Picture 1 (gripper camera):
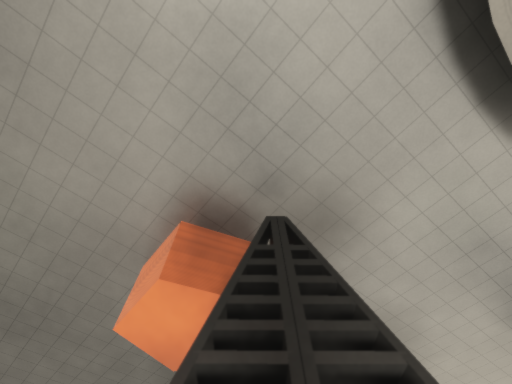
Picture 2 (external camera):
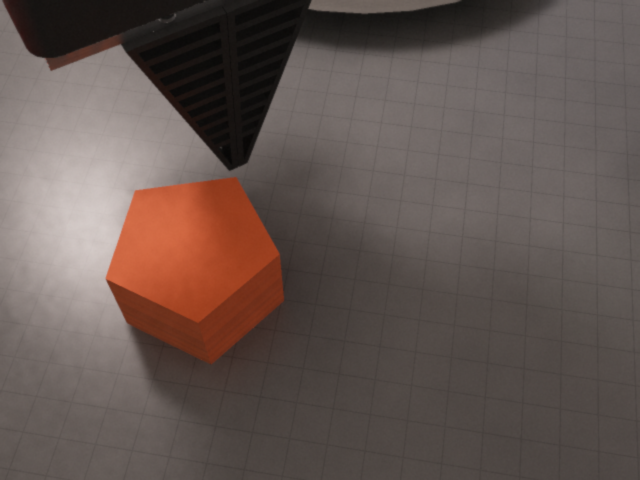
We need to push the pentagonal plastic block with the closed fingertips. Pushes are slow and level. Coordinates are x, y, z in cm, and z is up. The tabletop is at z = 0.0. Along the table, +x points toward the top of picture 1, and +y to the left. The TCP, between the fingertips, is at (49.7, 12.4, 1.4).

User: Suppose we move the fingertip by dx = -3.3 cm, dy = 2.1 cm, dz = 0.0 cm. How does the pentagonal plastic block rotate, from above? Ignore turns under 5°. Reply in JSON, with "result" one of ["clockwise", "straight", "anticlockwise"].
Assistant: {"result": "clockwise"}
